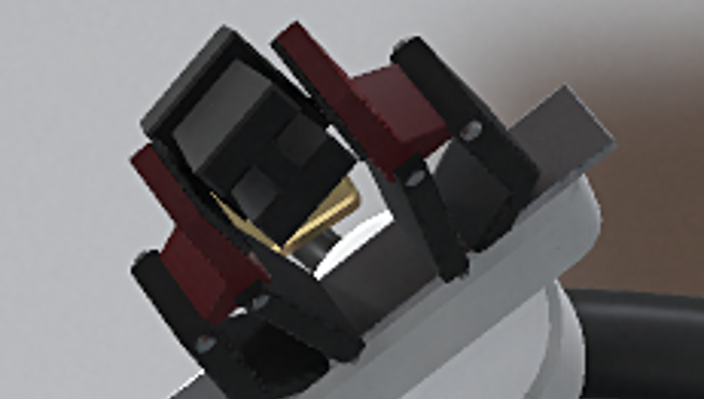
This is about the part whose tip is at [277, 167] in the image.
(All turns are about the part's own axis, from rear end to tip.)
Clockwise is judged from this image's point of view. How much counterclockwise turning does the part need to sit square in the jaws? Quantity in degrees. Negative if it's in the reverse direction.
-10
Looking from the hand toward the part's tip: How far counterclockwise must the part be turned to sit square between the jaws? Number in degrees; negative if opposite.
10
